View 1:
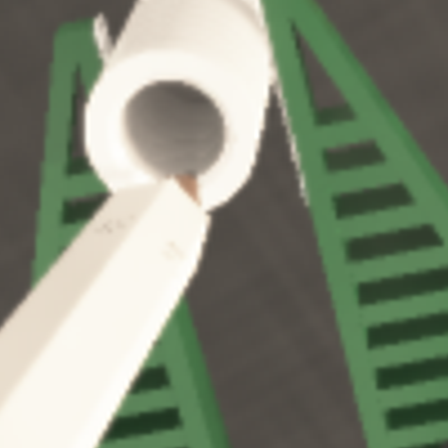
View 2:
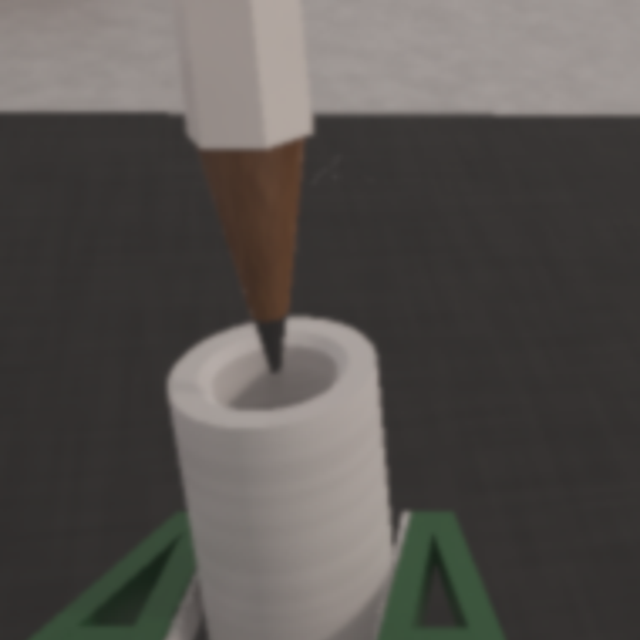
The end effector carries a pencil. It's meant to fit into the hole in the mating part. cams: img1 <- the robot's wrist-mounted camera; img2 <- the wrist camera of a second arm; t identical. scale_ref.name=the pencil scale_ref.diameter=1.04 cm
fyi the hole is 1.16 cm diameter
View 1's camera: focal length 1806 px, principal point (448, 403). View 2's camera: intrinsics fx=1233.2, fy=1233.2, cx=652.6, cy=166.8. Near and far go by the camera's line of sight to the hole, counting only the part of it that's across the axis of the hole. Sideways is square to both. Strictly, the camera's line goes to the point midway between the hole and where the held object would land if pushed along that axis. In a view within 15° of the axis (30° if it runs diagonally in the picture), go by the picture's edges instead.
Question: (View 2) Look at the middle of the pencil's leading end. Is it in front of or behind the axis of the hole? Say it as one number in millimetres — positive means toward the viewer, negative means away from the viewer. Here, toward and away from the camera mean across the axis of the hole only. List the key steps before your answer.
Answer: View 2: leading end at (275, 370), hole at (274, 369)
View 1: leading end at (192, 176), hole at (171, 135)
Let g be the gap along the axis, d the offset away from view 2's camera, and s the offset to the right in view 2
s ≈ 0.1 mm
In view 2 it looks -0.1 mm out along the axis: 0.85 g + 0.52 d = -0.1
In view 1 it looks 3.4 mm out along the axis: 0.33 g - 0.59 d - 0.74 s = 3.4
Solving: g = 2.6 mm, d = -4.4 mm
Answer: 4.4
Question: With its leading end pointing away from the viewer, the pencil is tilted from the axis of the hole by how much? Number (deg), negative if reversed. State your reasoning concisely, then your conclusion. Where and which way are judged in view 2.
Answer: If it were straight, the pencil would be seen about 58° from end-on
It's seen about 66° from end-on
Its back end leans 66 - 58 = 8° away from the viewer, so its leading end points toward the viewer
Answer: -8
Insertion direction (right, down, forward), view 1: [-0.03, -0.45, 0.89]
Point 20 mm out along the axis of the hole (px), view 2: (249, 171)
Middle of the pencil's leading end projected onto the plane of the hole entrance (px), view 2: (278, 394)
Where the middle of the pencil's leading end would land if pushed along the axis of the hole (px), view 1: (194, 168)
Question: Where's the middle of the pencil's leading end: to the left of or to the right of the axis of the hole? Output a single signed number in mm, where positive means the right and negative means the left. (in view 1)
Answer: 3.5
